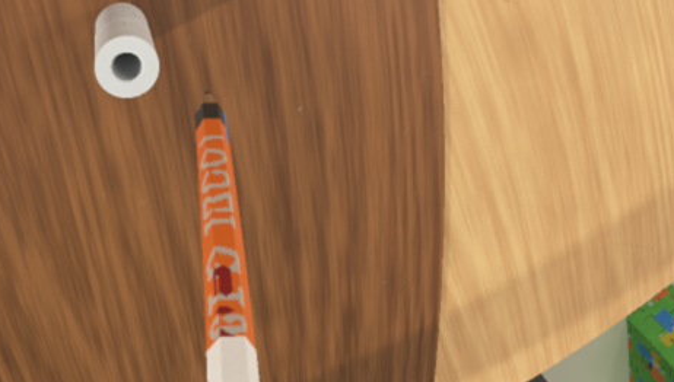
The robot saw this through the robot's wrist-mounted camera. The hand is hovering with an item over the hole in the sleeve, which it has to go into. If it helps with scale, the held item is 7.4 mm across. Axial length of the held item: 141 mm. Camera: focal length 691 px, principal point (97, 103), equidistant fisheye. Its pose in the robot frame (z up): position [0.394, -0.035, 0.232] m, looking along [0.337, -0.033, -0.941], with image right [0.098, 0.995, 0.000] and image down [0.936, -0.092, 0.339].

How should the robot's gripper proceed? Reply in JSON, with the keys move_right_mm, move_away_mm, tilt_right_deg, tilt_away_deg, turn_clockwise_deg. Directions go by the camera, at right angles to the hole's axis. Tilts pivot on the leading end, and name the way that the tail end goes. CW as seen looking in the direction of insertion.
{"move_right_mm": -18.3, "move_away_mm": -11.4, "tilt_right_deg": 7, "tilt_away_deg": -4, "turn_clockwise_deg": 0}

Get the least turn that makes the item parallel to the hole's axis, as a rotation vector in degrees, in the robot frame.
[-6, -6, 0]

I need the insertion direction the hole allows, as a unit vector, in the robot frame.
[0.00, 0.00, -1.00]

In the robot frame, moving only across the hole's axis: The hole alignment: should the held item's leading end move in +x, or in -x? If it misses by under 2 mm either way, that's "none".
-x

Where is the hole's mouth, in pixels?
(126, 67)

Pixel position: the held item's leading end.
(207, 92)

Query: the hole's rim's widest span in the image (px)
30 px

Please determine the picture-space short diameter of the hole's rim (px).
29 px

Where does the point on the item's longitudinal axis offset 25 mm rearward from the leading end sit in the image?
(212, 137)

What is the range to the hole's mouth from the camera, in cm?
18.3 cm

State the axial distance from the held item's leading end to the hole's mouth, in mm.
5.4 mm

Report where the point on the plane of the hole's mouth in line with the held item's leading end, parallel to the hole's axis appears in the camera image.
(204, 85)

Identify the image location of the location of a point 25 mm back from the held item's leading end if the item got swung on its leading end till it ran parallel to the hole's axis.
(223, 127)

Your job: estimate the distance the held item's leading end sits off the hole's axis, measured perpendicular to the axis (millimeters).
21.6 mm
